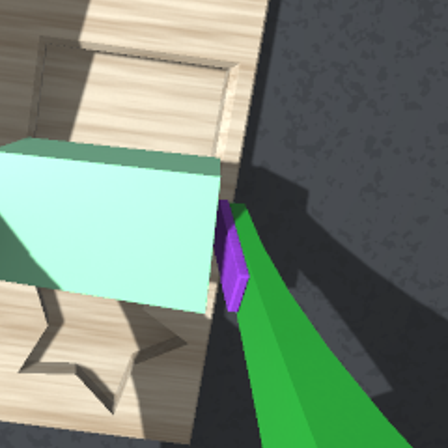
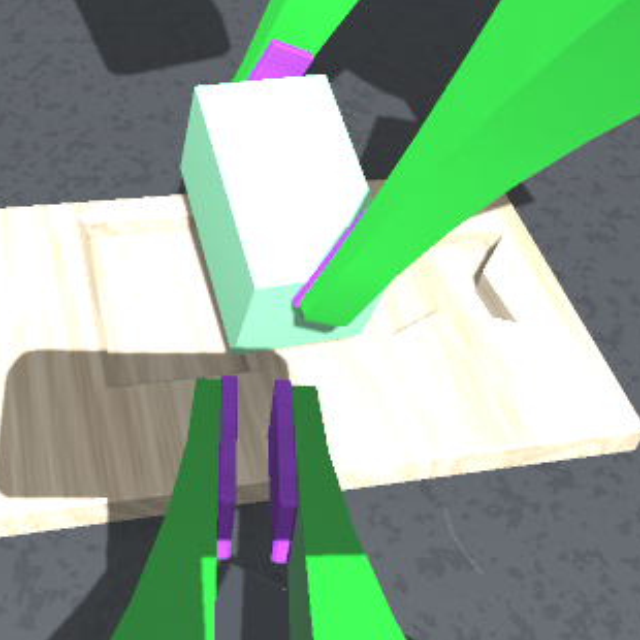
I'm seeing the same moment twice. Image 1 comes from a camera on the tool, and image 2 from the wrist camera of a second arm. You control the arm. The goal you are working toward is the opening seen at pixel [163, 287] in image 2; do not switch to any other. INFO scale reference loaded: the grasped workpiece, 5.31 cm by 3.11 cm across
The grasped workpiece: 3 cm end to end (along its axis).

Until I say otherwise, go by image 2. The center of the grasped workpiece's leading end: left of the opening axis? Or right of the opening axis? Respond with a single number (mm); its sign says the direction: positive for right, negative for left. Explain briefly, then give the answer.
Leading end at (267, 248), opening at (163, 287)
Gap along the axis ≈ 11.9 mm
Pushed straight in, it lands at (261, 283)
Its miss has a component of 96.7 px right
Scale that way ≈ 4.02 px/mm
Offset = 96.7 / 4.02 = 24.1 mm
Answer: 24.1
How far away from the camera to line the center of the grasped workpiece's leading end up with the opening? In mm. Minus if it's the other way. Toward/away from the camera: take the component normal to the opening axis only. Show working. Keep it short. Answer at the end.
Leading end at (267, 248), opening at (163, 287)
Gap along the axis ≈ 11.9 mm
Pushed straight in, it lands at (261, 283)
Its miss has a component of 16.2 px farther from the camera
Scale that way ≈ 2.9 px/mm
Offset = 16.2 / 2.9 = 5.6 mm
Answer: -5.6
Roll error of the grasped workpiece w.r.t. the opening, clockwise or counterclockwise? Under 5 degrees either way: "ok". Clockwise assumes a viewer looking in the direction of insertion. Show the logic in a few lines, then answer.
Across its leading end, its midline runs from (204, 257) to (327, 240)
Matched to the opening, that would run from (204, 254) to (328, 243)
So it's rolled about 3° counterclockwise
Answer: ok
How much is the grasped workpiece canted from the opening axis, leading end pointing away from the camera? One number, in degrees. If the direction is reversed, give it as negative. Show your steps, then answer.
If it were straight, the grasped workpiece would be seen about 46° from end-on
It's seen about 34° from end-on
Its rear end leans 46 - 34 = 12° closer to the camera, so its leading end points farther from the camera
Answer: 12
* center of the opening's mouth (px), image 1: (130, 111)
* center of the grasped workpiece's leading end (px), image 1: (116, 202)
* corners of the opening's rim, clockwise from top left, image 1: (45, 43), (232, 68), (213, 177), (31, 153)
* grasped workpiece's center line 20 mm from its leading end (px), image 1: (102, 219)
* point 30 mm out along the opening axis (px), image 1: (142, 122)
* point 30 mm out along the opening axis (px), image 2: (169, 195)
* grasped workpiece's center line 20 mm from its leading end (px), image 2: (283, 200)
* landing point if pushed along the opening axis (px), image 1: (113, 193)
